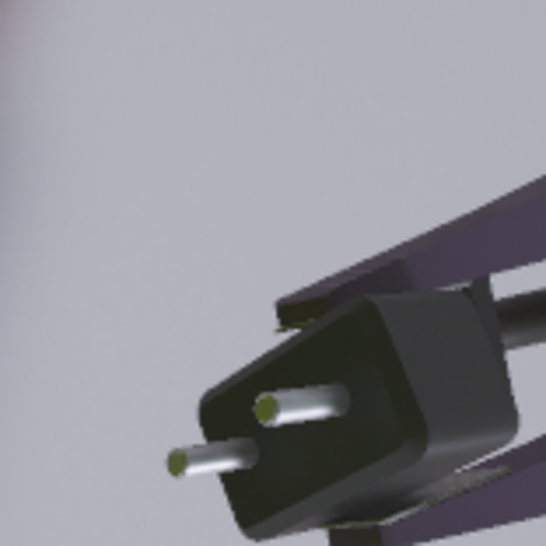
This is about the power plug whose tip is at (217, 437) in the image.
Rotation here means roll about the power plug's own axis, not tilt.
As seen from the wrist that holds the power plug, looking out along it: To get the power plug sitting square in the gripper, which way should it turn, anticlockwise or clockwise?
Anticlockwise
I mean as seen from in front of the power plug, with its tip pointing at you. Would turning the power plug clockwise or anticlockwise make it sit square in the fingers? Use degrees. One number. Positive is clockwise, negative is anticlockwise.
16.6
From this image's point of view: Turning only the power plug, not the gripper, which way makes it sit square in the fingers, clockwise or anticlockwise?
Clockwise
